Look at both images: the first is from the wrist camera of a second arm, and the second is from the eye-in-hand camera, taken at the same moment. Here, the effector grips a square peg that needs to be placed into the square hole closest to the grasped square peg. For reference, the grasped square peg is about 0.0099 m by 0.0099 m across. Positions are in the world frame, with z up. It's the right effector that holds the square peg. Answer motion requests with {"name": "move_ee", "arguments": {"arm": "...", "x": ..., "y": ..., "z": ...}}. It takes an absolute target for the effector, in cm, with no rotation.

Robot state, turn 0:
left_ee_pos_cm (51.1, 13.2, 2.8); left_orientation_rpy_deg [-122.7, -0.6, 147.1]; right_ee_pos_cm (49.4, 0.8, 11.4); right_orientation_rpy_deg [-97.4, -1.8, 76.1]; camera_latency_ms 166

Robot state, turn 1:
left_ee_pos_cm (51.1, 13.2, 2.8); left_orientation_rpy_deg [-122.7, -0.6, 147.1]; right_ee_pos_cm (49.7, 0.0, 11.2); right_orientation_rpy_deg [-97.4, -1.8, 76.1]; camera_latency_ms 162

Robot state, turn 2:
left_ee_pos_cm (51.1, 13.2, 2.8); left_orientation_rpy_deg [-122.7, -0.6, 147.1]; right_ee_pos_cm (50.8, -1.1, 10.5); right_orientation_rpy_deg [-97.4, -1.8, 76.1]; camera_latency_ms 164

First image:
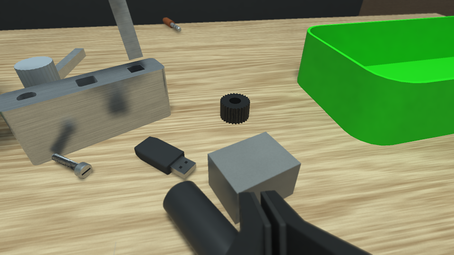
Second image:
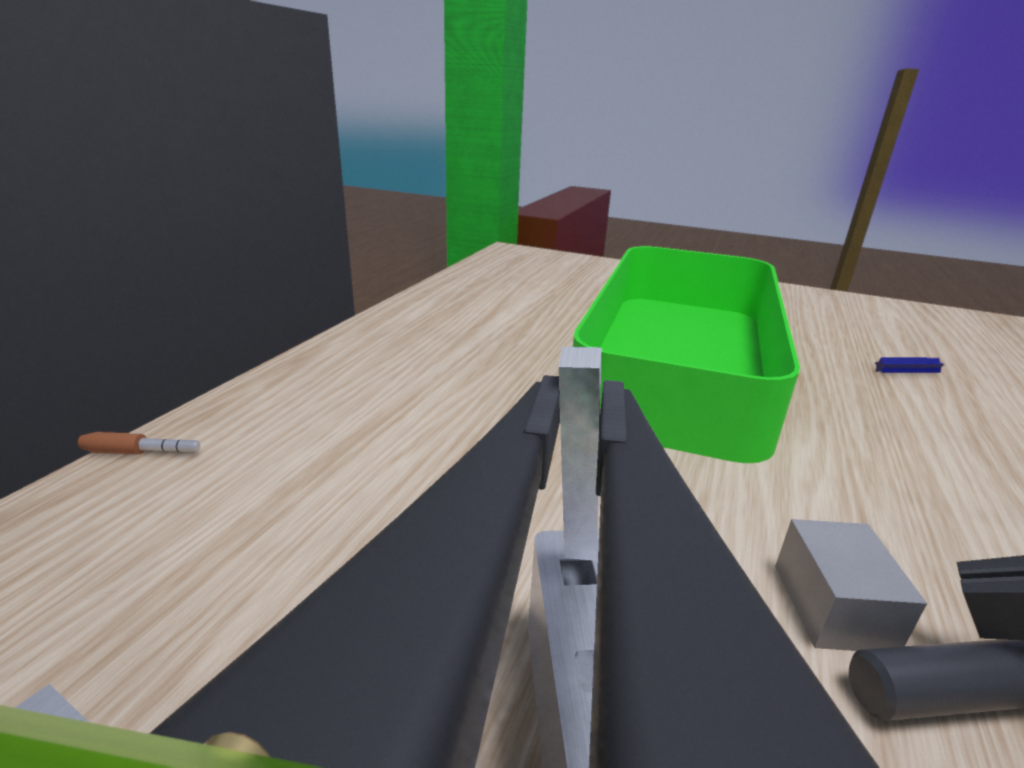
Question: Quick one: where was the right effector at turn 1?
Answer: (49.7, 0.0, 11.2)
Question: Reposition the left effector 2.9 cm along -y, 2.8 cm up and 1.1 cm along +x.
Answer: {"name": "move_ee", "arguments": {"arm": "left", "x": 52.2, "y": 10.3, "z": 5.6}}
